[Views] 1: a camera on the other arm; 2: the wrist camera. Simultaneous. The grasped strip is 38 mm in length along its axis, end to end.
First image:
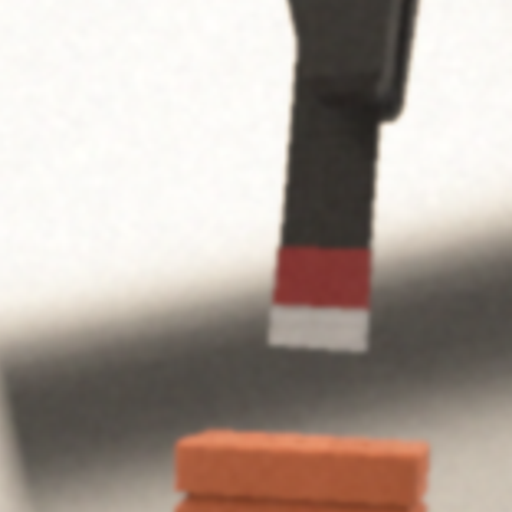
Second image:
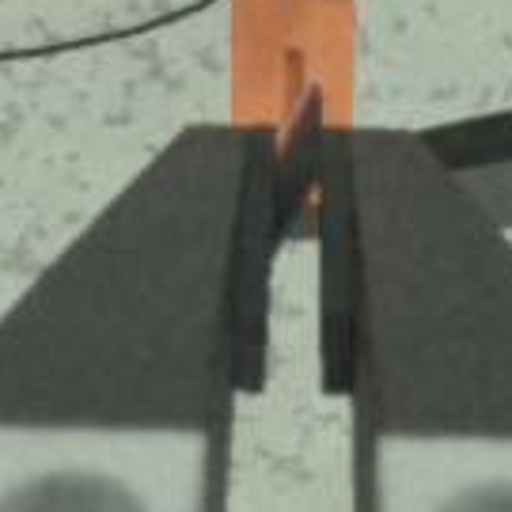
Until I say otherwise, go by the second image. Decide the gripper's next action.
Tilt the grasped strip's rear end 3 deg farther from the camera, pivoting on its tip. Roll it 28 deg counterclockwise, as seen from its rear end. Shift the grasped strip 1 mm farther from the camera. Then push it straight in.

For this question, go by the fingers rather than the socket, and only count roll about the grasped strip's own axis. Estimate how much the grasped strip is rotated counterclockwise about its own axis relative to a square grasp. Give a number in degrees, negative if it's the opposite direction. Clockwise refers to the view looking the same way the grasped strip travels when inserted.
-27

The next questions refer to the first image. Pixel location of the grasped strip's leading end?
(315, 347)

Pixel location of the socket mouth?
(306, 441)

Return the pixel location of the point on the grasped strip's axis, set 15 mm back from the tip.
(328, 199)

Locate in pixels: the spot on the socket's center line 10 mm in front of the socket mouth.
(310, 343)

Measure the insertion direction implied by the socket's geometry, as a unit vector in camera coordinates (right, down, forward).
[-0.03, 1.00, 0.07]

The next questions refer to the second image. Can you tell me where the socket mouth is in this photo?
(292, 102)

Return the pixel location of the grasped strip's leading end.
(292, 121)

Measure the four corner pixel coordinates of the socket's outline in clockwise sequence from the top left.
(284, 50), (301, 50), (300, 154), (282, 154)

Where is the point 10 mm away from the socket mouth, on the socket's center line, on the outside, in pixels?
(294, 127)

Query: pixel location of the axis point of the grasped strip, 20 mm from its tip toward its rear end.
(290, 171)

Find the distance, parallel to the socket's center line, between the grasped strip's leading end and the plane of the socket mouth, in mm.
10 mm

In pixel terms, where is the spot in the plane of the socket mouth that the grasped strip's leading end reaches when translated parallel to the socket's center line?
(290, 97)

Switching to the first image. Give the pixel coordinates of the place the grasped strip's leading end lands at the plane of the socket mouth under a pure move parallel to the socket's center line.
(312, 441)
